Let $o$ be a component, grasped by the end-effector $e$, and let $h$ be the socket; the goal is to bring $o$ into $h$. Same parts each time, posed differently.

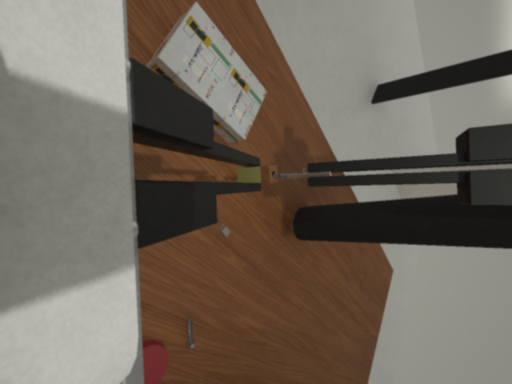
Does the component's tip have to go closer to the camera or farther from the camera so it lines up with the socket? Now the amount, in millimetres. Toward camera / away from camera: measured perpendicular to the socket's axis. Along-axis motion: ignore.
0.1 mm closer
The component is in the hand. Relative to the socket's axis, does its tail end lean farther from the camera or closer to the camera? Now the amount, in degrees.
0°

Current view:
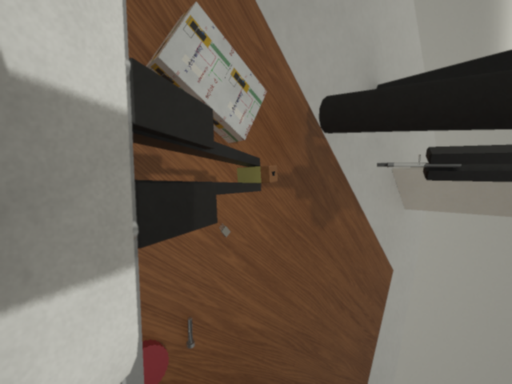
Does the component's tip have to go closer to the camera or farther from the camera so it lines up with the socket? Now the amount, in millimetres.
0.6 mm farther
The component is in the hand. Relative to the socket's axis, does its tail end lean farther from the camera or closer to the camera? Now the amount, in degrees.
1° farther

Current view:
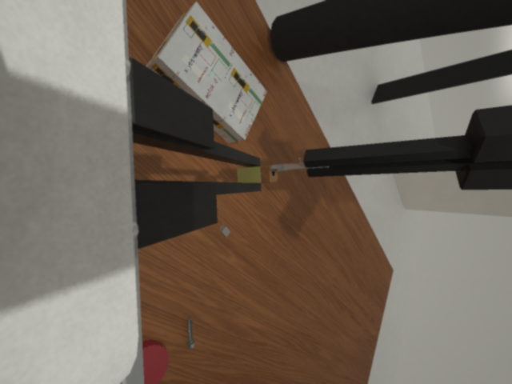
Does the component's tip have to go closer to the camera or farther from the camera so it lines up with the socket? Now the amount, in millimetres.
5.3 mm farther
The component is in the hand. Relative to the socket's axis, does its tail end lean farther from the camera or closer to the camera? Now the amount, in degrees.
0°
